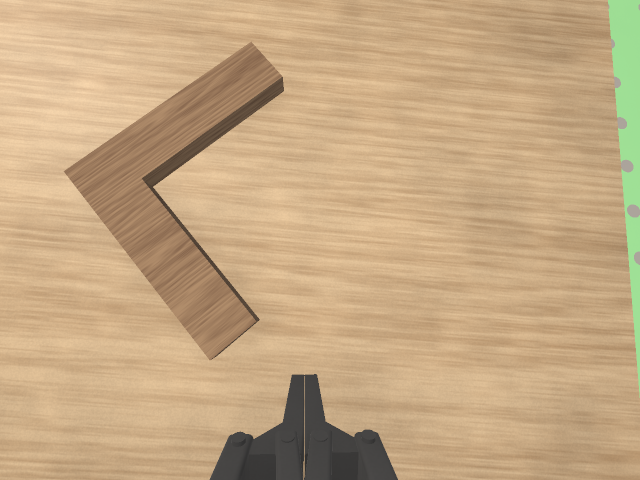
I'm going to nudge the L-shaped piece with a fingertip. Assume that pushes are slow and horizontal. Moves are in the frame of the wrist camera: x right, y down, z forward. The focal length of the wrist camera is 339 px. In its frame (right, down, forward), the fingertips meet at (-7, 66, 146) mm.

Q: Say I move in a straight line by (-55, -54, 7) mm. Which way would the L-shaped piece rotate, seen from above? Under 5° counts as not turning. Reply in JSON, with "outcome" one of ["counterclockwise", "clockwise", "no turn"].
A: {"outcome": "clockwise"}
